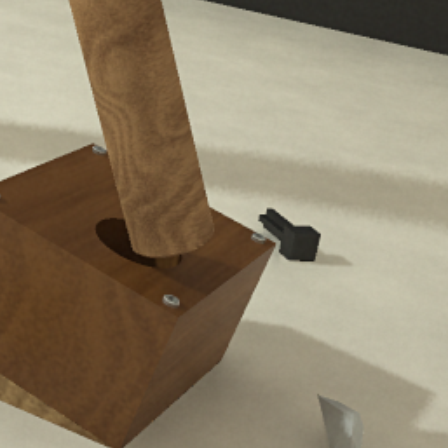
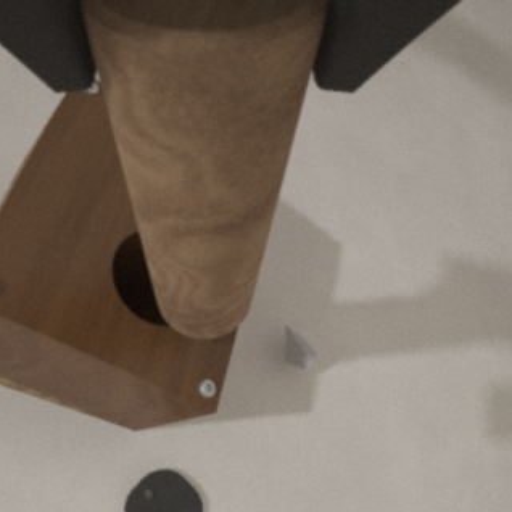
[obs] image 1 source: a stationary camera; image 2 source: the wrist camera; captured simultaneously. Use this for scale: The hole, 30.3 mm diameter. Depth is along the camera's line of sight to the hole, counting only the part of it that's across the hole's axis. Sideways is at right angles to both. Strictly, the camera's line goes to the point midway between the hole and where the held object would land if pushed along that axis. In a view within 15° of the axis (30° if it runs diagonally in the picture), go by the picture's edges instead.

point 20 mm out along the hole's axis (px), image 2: (197, 252)
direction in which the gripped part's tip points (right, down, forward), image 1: [0.27, 0.91, 0.31]
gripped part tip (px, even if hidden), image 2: (204, 295)
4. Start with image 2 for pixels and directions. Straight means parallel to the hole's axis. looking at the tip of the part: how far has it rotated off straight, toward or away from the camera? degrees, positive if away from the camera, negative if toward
+29°
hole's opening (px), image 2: (159, 276)
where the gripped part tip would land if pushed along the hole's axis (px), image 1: (164, 262)
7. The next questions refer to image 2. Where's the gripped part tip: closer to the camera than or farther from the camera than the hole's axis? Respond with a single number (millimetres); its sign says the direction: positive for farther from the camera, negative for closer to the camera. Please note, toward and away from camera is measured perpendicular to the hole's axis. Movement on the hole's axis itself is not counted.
4.3
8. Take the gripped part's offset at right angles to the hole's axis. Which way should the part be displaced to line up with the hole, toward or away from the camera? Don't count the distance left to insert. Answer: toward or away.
toward
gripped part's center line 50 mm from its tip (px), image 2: (204, 215)
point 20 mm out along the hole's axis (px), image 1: (160, 190)
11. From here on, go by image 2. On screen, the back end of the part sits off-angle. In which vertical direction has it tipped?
Up
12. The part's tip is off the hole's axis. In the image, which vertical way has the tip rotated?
Down
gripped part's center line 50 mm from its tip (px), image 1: (138, 95)
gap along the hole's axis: 8.1 mm
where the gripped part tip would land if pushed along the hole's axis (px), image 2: (189, 303)
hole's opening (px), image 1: (138, 242)
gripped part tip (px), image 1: (173, 241)
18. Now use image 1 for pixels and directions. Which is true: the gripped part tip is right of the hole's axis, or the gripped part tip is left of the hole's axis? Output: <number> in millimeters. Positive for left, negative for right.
-10.3
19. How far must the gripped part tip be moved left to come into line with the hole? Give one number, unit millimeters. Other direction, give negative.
10.3
